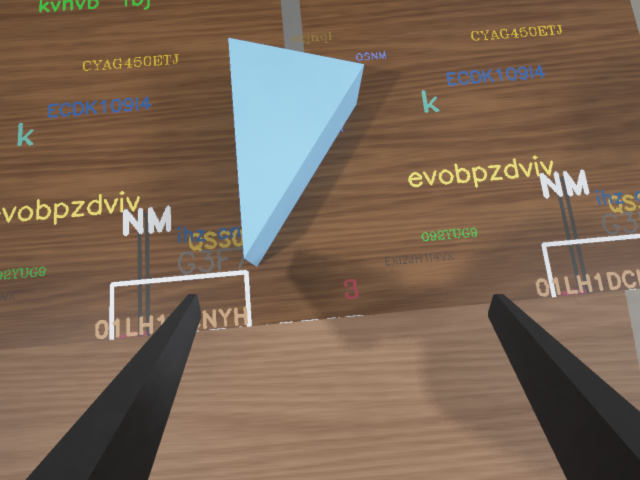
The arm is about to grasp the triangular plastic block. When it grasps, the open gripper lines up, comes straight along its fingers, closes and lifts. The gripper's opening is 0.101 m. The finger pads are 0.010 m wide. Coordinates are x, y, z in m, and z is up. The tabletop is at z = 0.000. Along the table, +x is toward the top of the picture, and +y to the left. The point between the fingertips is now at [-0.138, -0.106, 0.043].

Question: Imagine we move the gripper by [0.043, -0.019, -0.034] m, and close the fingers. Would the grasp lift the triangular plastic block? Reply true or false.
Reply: false
